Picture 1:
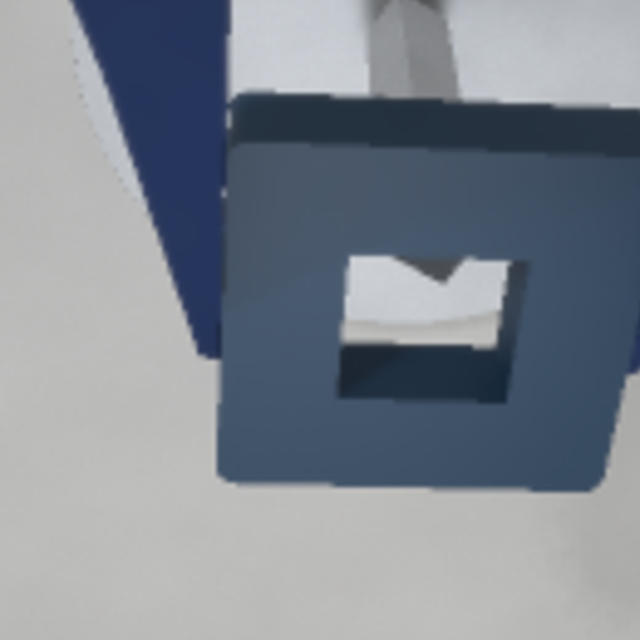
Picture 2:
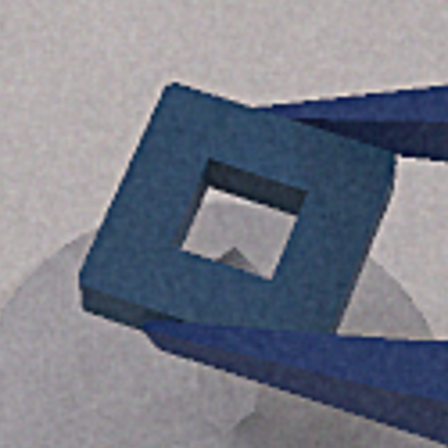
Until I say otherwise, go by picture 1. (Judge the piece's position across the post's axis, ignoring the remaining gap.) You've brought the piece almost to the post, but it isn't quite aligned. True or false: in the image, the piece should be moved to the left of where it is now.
False
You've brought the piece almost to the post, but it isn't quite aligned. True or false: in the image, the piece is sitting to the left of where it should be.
True
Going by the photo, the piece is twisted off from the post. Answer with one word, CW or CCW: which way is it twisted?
CCW
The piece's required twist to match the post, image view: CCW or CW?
CW
